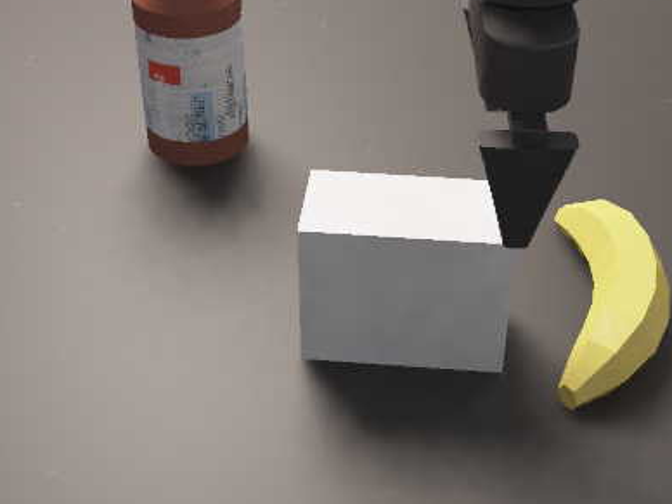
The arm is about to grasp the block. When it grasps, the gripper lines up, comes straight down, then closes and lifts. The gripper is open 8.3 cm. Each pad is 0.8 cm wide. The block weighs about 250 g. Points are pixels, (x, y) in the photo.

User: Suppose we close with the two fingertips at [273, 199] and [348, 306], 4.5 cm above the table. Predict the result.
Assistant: It slips out of the fingers as they lift.
